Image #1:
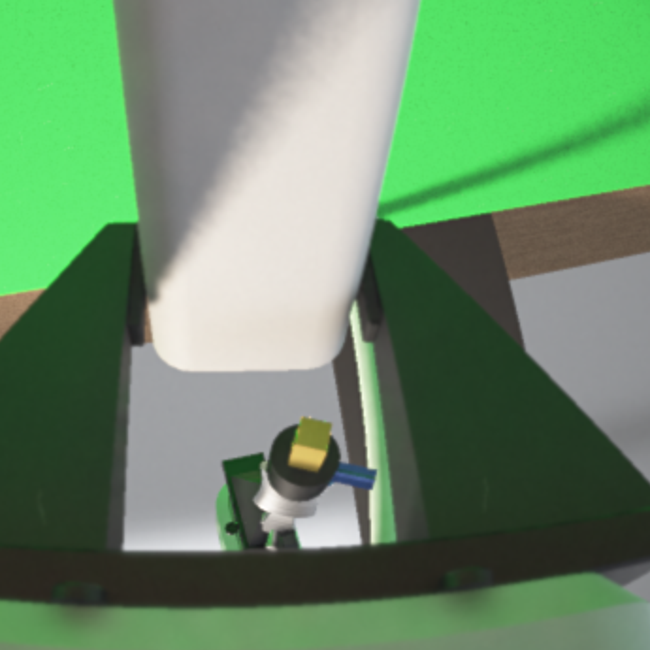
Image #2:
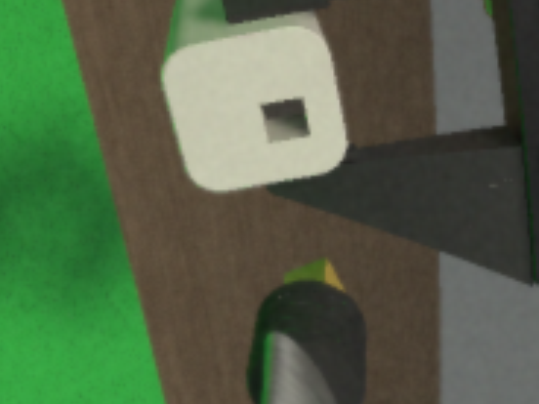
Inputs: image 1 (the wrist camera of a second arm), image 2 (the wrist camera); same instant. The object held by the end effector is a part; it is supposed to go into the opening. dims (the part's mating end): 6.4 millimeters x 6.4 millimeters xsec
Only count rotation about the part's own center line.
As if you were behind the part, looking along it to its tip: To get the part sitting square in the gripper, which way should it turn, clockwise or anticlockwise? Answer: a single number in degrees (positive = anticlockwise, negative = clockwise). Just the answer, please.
-28
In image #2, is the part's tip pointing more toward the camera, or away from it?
away
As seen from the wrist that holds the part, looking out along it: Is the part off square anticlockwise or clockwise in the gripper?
anticlockwise
